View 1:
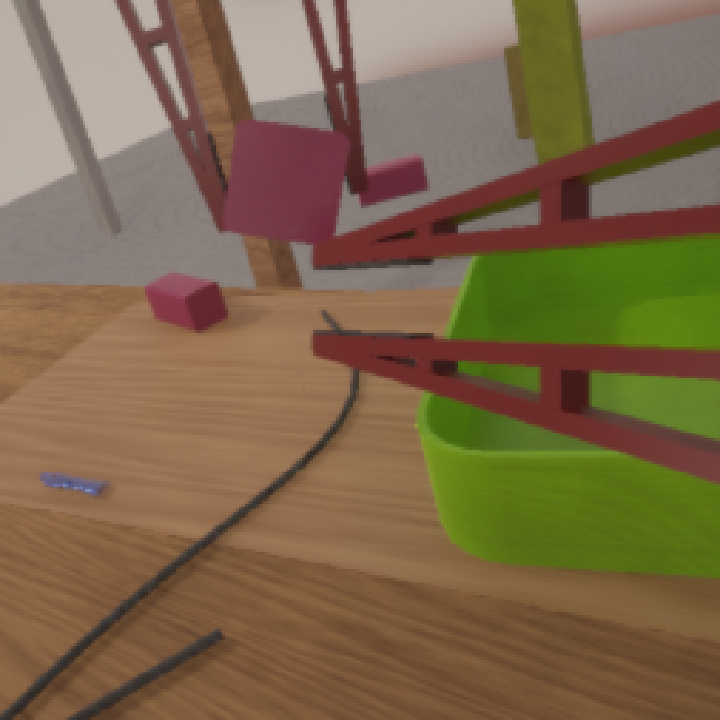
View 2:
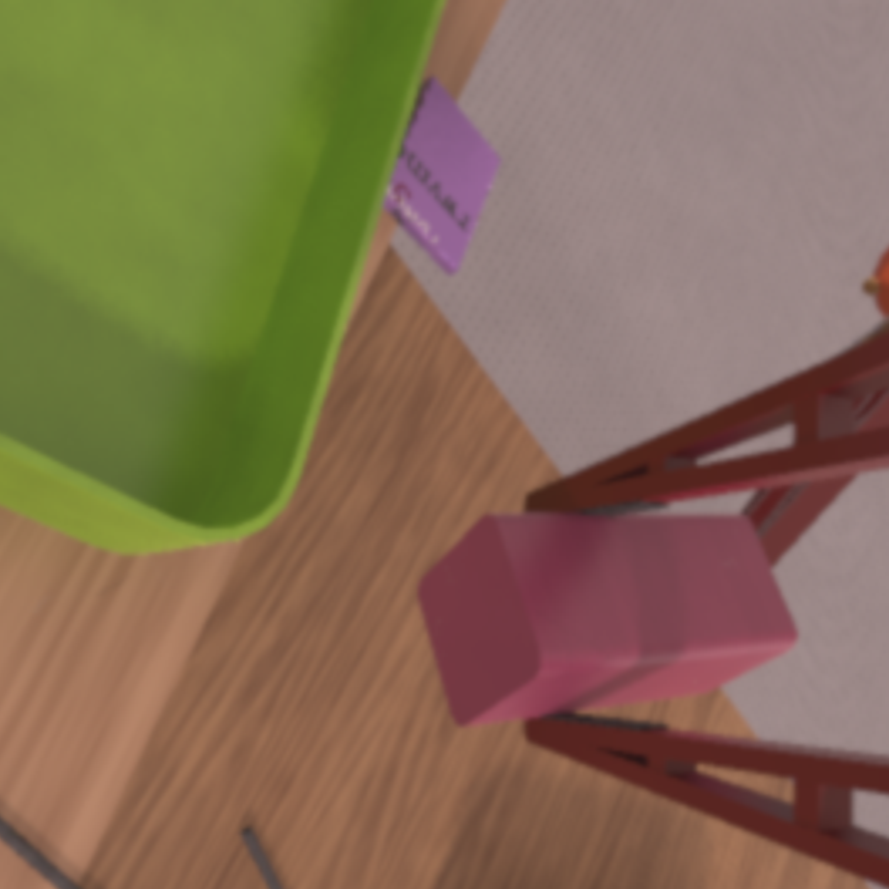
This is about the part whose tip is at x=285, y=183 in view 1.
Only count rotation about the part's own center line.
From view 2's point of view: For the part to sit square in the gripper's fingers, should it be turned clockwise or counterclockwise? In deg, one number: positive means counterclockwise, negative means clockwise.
-24
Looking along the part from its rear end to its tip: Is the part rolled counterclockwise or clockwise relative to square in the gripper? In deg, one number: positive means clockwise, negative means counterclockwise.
-24
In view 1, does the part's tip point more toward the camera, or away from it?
toward
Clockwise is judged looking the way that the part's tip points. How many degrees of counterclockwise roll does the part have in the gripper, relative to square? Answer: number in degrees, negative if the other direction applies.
24
